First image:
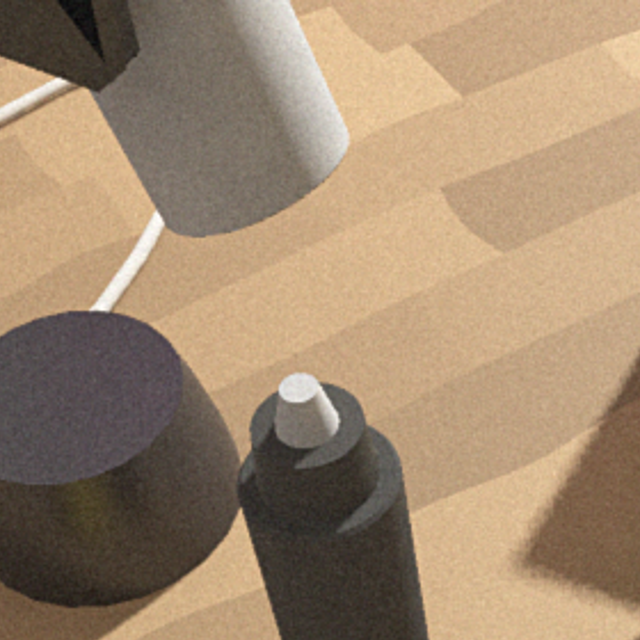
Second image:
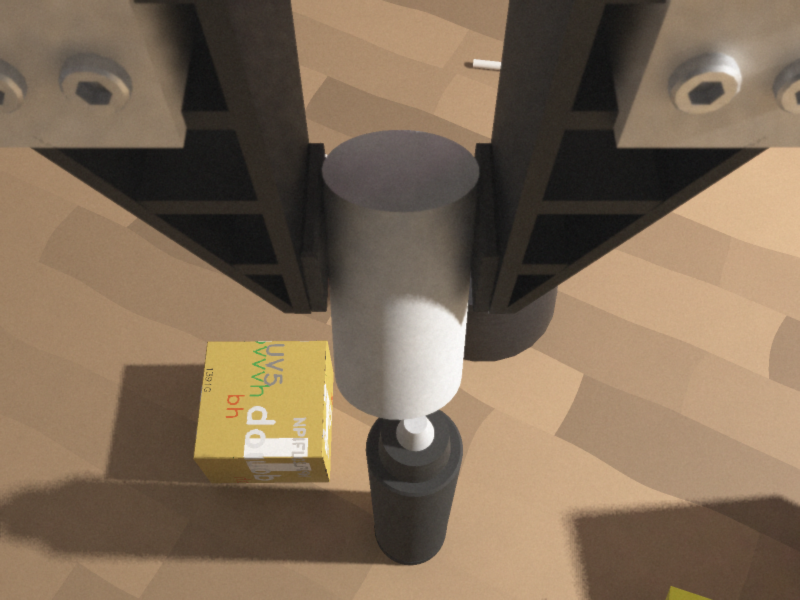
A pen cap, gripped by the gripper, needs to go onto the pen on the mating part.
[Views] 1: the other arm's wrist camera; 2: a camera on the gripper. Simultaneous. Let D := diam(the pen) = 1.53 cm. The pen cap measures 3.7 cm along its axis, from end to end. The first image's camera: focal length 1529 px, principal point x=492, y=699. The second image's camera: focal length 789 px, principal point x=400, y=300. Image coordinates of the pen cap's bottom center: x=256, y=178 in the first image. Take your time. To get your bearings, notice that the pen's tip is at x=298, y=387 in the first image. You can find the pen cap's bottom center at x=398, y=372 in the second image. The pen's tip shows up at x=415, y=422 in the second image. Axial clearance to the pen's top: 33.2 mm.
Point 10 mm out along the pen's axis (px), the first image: x=283, y=323
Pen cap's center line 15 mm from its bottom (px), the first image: x=180, y=29
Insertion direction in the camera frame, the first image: [0.06, 0.54, 0.84]
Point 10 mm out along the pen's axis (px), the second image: x=416, y=403
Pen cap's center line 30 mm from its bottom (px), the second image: x=400, y=211
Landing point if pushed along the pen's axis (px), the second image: x=398, y=442
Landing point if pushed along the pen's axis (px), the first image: x=310, y=419
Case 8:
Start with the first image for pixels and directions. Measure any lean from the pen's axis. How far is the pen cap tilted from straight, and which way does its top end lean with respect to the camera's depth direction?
15 degrees, top end away from the camera
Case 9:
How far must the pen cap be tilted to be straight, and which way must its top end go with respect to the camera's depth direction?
15 degrees, top end toward the camera
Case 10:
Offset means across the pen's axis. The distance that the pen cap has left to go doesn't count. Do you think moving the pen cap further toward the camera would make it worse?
Yes
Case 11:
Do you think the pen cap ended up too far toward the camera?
Yes
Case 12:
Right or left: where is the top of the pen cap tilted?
left
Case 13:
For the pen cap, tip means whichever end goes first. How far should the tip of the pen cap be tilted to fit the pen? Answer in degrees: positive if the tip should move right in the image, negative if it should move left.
-14°
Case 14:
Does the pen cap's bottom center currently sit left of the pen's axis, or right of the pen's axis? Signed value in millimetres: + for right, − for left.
+0.5
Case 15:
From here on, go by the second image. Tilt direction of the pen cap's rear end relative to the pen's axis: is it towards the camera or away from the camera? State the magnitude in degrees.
Away, 21°
